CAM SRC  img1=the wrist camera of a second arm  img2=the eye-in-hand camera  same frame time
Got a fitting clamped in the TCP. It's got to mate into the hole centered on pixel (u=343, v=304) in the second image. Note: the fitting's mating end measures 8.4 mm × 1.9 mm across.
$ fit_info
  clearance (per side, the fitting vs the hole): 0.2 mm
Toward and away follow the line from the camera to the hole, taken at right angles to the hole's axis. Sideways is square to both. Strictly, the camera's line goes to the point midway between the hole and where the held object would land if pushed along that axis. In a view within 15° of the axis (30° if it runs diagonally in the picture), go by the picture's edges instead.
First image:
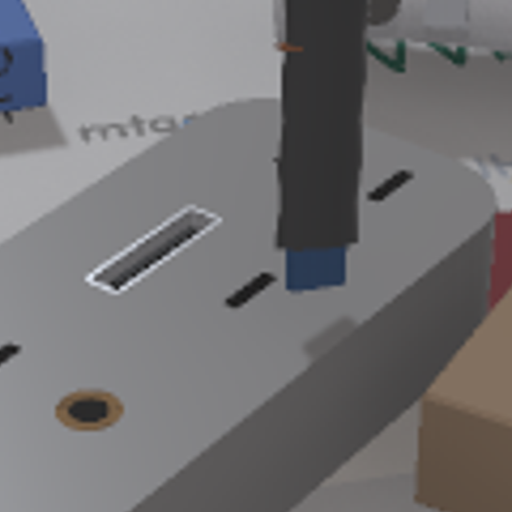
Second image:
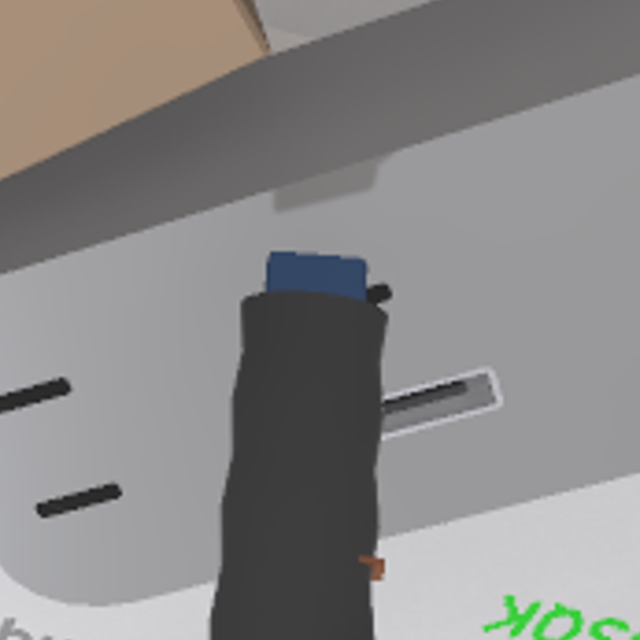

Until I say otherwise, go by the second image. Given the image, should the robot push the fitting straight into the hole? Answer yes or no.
No. Swing the fitting's back end 17 degrees right and 12 degrees toward the camera, pivoting on its tip. Roll it 16 degrees counterclockwise, as seen from its back end. Move the fitting 1 mm right and 9 mm away from the camera. Then guide it straight in.
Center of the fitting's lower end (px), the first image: [315, 287]
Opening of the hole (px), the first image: [250, 290]
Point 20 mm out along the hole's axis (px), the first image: [250, 150]
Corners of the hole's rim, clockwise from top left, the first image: [221, 303], [264, 271], [278, 277], [235, 309]
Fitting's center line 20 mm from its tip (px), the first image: [322, 122]
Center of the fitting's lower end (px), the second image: [317, 260]
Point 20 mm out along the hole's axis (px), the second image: [394, 458]
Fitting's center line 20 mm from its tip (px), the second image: [303, 457]
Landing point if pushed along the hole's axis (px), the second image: [308, 232]
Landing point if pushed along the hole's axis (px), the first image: [314, 314]

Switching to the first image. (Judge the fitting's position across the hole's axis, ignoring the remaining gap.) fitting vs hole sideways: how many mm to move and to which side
8 mm, left

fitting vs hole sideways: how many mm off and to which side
8 mm, right
